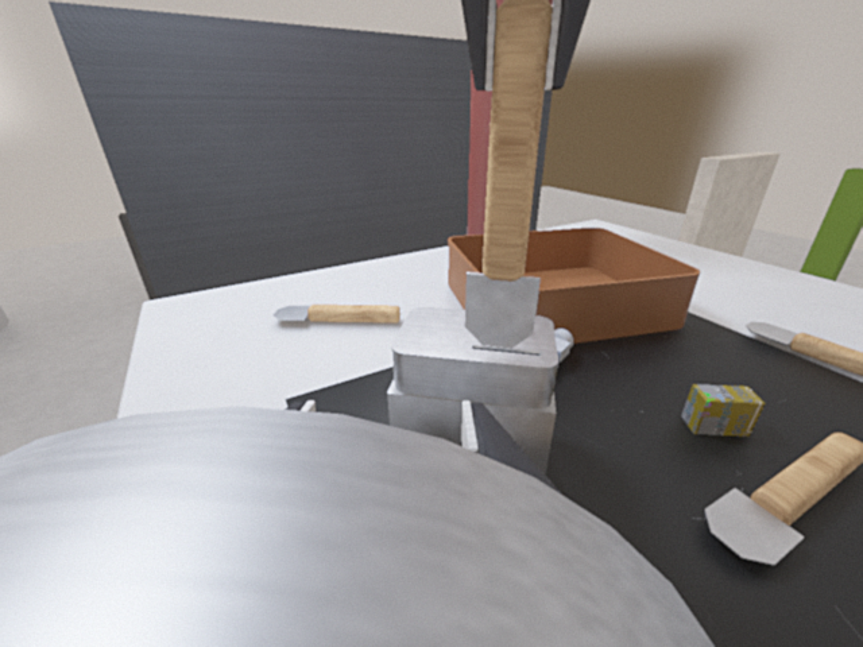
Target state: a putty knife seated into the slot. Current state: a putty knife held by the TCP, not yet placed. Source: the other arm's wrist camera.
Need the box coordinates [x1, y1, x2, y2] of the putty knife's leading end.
[482, 344, 512, 348]

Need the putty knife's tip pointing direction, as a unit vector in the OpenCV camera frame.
[0.00, 0.88, 0.47]

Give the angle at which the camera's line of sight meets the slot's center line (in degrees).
58

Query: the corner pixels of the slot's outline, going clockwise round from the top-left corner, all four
(473, 345), (539, 352), (539, 354), (473, 348)

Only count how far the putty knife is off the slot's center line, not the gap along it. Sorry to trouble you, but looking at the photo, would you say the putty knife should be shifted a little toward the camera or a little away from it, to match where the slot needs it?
away

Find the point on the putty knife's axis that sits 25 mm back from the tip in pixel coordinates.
(501, 292)

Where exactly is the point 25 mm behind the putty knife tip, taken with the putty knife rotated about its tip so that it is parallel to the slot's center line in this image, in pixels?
(501, 291)

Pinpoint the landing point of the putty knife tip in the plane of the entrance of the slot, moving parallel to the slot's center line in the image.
(496, 356)

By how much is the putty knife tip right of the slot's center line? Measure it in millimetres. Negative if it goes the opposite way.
-4

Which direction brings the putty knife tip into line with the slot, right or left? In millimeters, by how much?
4 mm right

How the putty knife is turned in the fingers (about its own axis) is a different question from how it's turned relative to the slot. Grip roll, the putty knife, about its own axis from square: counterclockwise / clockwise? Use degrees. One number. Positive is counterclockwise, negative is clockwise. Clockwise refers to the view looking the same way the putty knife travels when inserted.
-1

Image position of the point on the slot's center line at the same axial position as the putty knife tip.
(506, 340)

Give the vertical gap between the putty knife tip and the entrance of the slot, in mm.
5

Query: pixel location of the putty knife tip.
(497, 346)

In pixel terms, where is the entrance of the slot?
(506, 350)

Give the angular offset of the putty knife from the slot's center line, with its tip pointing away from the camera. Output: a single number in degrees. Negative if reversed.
1
